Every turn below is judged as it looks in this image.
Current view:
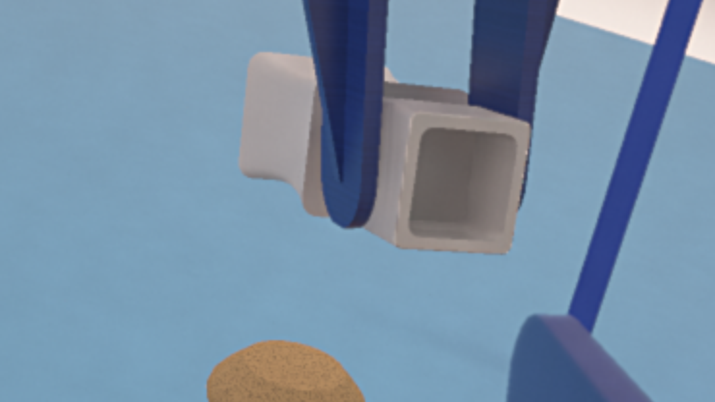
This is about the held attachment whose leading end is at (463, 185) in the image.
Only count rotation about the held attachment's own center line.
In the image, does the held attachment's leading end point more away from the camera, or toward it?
toward
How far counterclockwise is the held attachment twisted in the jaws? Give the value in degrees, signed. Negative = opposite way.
-5
